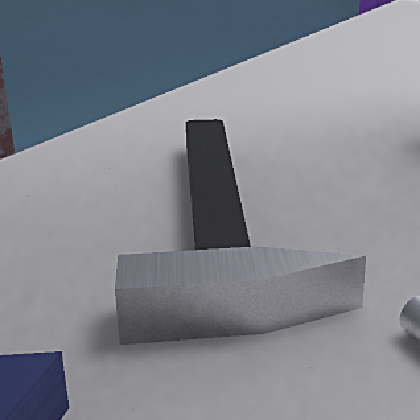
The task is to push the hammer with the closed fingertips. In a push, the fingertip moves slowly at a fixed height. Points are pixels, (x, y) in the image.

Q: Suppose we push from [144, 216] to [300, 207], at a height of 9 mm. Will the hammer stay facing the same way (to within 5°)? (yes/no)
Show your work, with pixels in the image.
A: In the image, it goes mostly right.
The center of mass is at [219, 279]. Projected to the push's height, it's at [219, 288].
The push's line passes above the center of mass.
Pushing right, above the center of mass, turns it clockwise.
Answer: no
